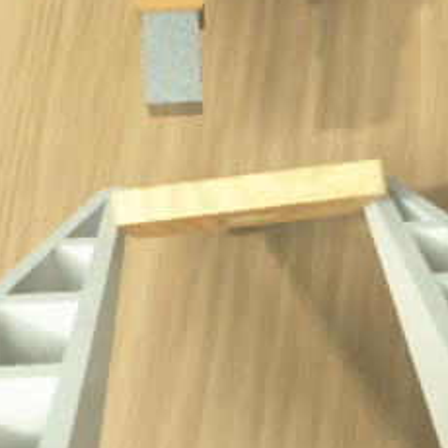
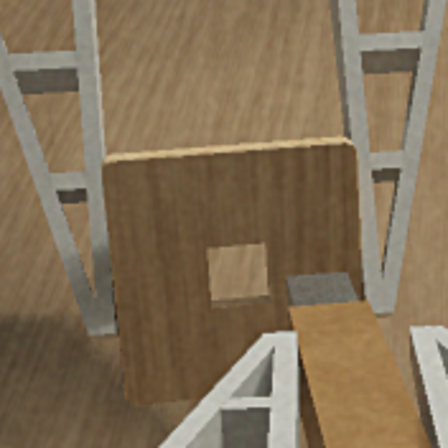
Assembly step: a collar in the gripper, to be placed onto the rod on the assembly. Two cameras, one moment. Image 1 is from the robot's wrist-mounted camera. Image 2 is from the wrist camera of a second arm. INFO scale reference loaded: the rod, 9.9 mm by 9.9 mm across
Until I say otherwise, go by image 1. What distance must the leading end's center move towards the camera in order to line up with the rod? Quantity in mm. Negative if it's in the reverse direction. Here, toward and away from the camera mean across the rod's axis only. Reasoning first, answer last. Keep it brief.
Image 1: leading end at (244, 188), rod at (175, 109)
Image 2: leading end at (240, 276), rod at (317, 302)
Let g be the gap along the axis, d the offset away from image 1's camera, and s the offset to the right in image 1
s ≈ 11.7 mm
In image 1 it looks 14.3 mm out along the axis: 0.97 g + 0.26 d - 0.01 s = 14.3
In image 2 it looks 8.5 mm out along the axis: 0.36 g - 0.9 d + 0.23 s = 8.5
Solving: g = 15.0 mm, d = -0.5 mm
Answer: -0.5
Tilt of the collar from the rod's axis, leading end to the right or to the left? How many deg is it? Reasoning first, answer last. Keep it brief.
Leading end at (244, 188)
10 mm back along its center line: (251, 244)
If it were straight, that would be at (247, 244)
The difference has a component of 4.1 px to the right
At about 5.66 px/mm, that's 4.1 / 5.66 = 0.7 mm
Its back end leans asin(0.7 / 10) = 4° that way, so its leading end points to the left
Answer: left, 4 degrees
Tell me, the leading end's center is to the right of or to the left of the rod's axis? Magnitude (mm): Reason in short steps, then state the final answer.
Leading end at (244, 188), rod at (175, 109)
Gap along the axis ≈ 15.1 mm
Pushed straight on, it lands at (240, 105)
Its miss has a component of 65.3 px to the right
Scale that way ≈ 5.58 px/mm
Offset = 65.3 / 5.58 = 11.7 mm
Answer: right, 11.7 mm
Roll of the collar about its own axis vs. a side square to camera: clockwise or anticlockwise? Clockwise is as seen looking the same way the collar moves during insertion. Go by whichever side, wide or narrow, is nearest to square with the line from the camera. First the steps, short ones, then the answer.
Across its leading end, its midline runs from (123, 203) to (365, 173)
Square to the camera, that would run from (123, 203) to (366, 173)
So it's rolled about 2° clockwise
Answer: clockwise
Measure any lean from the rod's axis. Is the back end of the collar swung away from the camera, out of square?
Yes
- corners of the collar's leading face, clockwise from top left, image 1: (109, 191), (385, 157), (350, 186), (134, 212)
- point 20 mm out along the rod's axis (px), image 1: (180, 219)
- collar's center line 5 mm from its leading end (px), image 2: (236, 269)
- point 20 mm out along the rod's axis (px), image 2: (304, 264)
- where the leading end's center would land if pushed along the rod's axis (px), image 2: (245, 306)
